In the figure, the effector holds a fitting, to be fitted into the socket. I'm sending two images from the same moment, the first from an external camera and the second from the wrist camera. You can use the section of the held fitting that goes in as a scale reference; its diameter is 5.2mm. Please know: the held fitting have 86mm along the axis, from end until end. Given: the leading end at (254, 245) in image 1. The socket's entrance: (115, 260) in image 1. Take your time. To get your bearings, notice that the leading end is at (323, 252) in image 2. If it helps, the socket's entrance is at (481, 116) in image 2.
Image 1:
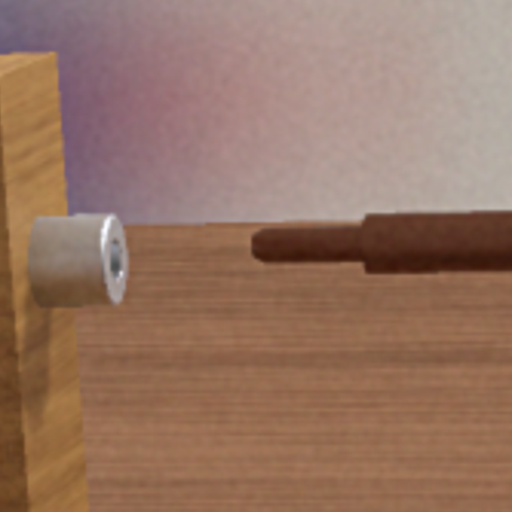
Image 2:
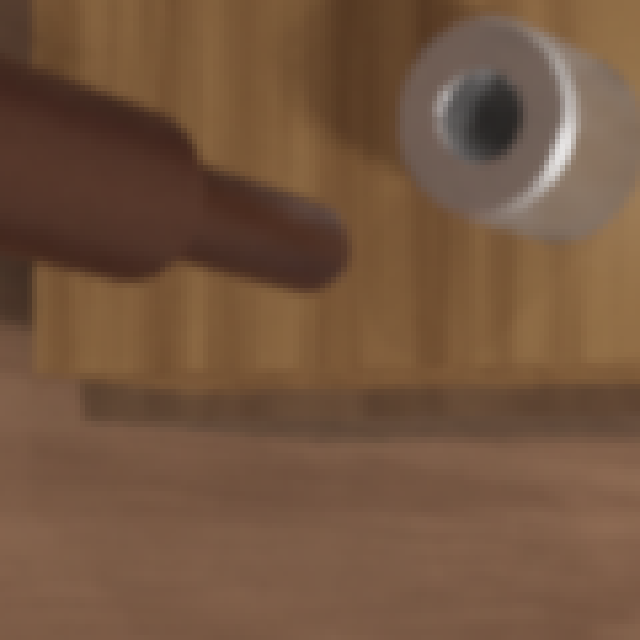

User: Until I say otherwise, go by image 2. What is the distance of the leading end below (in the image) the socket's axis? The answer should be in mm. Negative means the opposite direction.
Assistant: 10
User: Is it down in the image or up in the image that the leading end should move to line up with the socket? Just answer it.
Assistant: up
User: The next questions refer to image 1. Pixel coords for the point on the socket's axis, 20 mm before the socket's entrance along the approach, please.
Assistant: (256, 257)
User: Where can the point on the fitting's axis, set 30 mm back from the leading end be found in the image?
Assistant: (465, 242)
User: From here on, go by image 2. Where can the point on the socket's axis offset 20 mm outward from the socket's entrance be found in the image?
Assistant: (296, 45)
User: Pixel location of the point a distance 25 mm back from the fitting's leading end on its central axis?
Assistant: (3, 157)
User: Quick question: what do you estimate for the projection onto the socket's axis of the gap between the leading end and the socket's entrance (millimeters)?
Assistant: 17 mm
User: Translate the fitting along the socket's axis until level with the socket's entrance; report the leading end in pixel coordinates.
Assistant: (478, 288)
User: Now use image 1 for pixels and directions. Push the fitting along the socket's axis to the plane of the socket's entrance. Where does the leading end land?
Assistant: (135, 248)
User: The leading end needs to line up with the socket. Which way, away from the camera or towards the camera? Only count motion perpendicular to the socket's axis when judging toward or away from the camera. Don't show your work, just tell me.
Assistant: towards
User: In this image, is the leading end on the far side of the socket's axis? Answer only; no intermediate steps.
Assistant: yes
